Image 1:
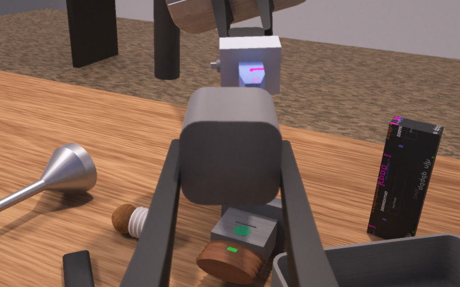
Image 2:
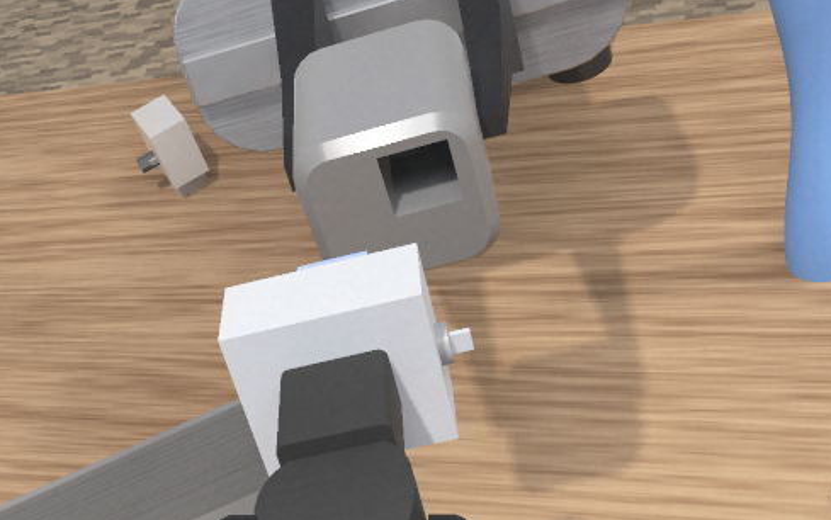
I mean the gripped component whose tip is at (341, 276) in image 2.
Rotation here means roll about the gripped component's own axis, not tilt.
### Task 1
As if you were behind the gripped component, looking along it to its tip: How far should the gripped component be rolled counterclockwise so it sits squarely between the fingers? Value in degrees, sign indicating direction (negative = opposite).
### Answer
-15
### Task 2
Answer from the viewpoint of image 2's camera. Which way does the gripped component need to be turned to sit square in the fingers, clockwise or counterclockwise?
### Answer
Clockwise
